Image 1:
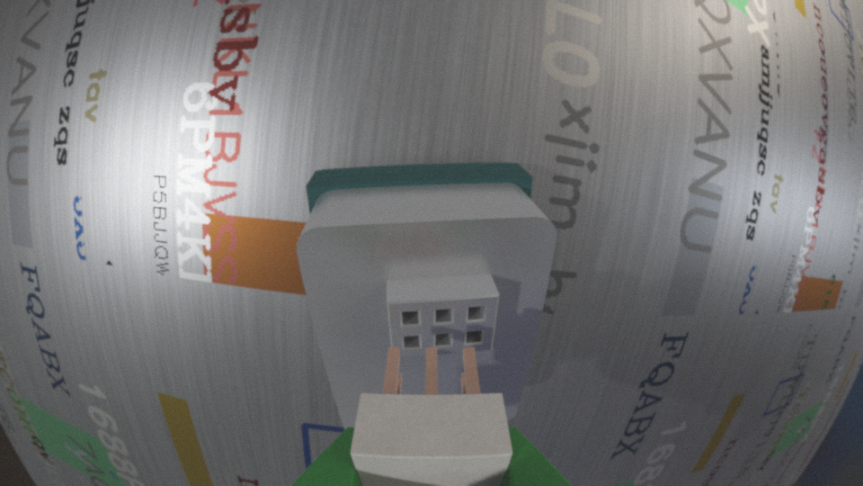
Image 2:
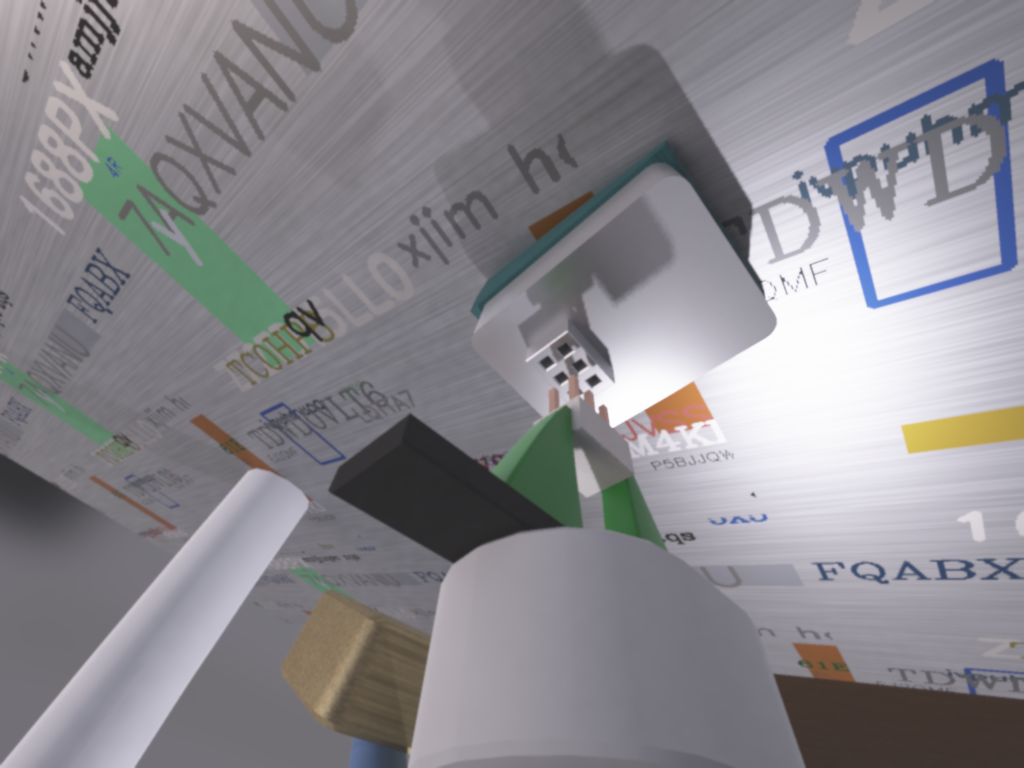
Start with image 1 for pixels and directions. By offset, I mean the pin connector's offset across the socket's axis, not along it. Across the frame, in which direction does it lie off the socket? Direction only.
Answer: left

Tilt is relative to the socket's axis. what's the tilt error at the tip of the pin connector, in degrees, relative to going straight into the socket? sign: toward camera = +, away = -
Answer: -2°

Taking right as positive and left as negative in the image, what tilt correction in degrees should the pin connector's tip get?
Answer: -6°

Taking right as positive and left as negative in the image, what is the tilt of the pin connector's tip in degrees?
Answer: 6°

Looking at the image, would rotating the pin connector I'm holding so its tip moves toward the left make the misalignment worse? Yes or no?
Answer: No
